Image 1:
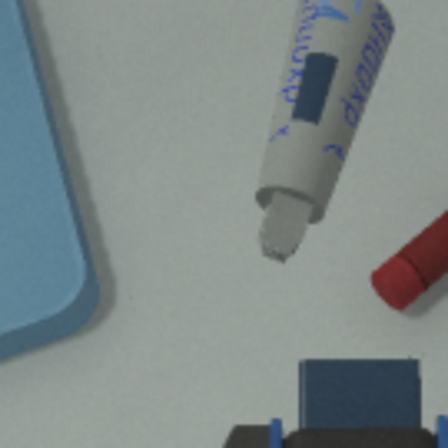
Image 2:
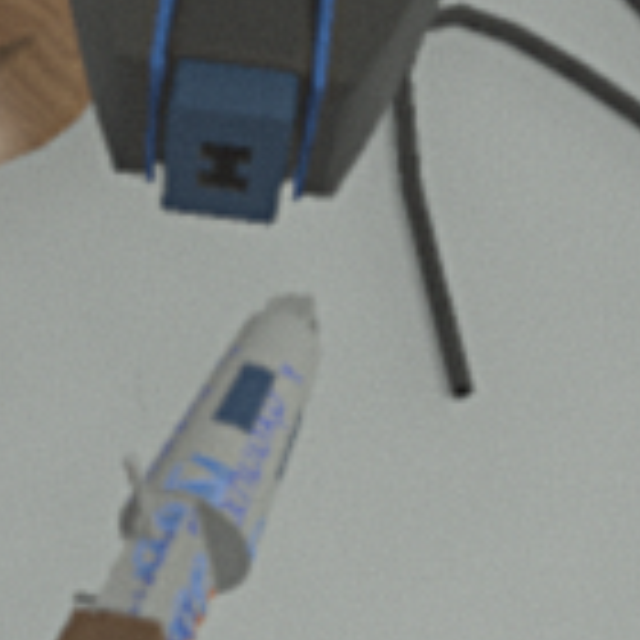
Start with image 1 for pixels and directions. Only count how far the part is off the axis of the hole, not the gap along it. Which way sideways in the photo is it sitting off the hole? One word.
left
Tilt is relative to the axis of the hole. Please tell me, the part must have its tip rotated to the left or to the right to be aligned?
To the right.
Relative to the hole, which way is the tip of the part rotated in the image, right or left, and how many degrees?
Left, 14.5 degrees
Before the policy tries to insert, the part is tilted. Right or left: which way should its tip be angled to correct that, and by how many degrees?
Right, 14.5 degrees
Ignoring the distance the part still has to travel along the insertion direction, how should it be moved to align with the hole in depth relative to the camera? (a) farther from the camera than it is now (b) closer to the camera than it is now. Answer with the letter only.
b
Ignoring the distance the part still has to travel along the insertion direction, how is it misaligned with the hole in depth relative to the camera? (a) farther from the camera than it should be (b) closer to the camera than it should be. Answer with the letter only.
a
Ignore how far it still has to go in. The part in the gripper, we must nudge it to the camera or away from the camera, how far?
To the camera, 3 mm.
